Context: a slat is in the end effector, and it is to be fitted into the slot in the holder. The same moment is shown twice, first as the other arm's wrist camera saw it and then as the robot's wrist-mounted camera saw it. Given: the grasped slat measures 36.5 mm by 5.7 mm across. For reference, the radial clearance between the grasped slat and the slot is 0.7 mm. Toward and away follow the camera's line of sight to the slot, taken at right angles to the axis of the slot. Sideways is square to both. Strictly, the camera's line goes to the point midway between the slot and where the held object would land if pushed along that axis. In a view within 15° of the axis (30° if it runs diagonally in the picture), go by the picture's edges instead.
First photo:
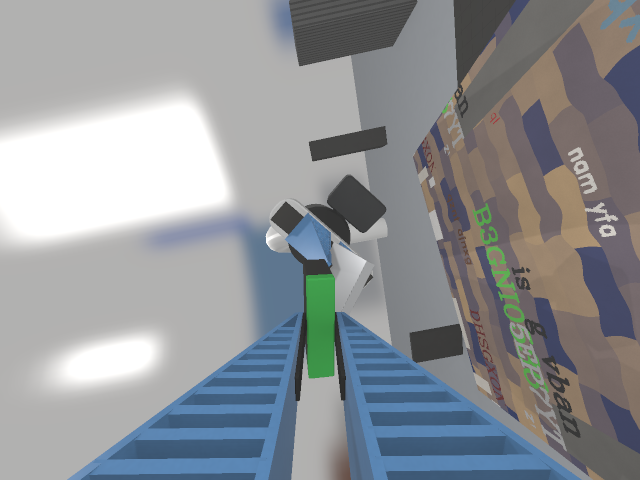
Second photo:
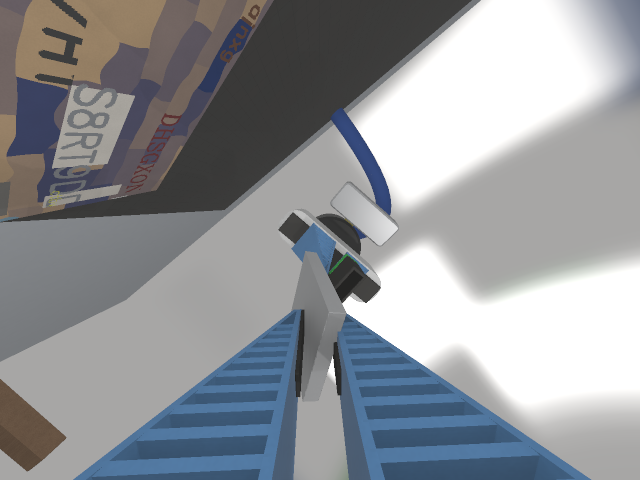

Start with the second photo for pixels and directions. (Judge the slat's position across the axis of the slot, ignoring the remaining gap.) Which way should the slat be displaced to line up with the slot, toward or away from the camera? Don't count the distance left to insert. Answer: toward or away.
away
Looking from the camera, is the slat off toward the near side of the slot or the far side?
Near side
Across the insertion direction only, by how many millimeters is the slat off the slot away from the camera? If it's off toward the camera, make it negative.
-15.2 mm
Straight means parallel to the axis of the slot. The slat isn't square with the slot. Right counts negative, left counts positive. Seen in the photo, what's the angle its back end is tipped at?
-8°
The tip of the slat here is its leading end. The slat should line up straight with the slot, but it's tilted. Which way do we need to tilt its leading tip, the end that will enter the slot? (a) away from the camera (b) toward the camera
a
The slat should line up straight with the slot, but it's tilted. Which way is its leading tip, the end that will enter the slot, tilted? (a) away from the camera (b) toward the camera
b
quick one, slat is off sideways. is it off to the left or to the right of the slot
to the left
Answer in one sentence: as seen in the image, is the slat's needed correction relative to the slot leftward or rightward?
Its needed correction is rightward.
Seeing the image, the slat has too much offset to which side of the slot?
The left
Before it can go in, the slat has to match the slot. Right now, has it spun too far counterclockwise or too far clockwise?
counterclockwise
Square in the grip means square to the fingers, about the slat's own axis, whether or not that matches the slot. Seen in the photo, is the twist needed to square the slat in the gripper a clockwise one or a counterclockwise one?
It's a counterclockwise twist.
